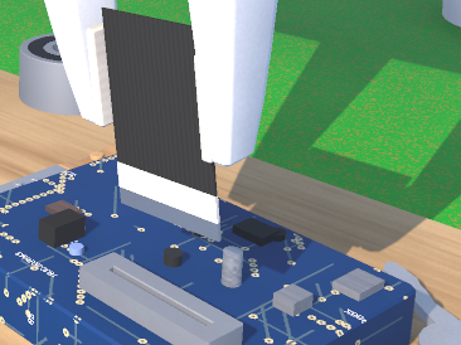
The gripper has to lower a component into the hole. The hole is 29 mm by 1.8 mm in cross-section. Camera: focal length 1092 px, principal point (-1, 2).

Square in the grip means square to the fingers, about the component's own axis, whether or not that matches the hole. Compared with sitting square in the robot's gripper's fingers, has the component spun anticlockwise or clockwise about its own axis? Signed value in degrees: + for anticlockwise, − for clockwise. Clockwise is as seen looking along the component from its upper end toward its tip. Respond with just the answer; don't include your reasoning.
0
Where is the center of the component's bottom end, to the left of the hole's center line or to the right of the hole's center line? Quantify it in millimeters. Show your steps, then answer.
Tip at (168, 220), hole at (157, 294)
Gap along the axis ≈ 16.3 mm
Pushed straight in, it lands at (165, 289)
Its miss has a component of 7.7 px to the right
Scale that way ≈ 4.7 px/mm
Offset = 7.7 / 4.7 = 1.6 mm
=> 1.6 mm right
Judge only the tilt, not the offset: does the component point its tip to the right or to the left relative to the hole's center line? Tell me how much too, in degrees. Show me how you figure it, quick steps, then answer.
Tip at (168, 220)
30 mm back along its center line: (156, 89)
If it were straight, that would be at (175, 87)
The difference has a component of 18.4 px to the left
At about 4.94 px/mm, that's 18.4 / 4.94 = 3.7 mm
Its upper end leans asin(3.7 / 30) = 7° that way, so its tip points to the right
=> 7 degrees right
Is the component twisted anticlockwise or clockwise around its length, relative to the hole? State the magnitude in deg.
0 degrees
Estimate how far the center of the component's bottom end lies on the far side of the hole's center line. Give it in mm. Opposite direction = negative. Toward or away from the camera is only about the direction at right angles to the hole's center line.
+2.3
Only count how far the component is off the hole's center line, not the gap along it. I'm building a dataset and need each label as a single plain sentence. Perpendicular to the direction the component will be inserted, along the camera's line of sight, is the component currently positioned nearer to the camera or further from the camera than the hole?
It is positioned further from the camera.
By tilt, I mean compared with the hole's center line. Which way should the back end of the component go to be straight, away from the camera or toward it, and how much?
Away from the camera, 2 degrees.
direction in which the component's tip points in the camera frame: [0.12, 0.95, 0.27]
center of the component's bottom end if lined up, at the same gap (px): (160, 225)
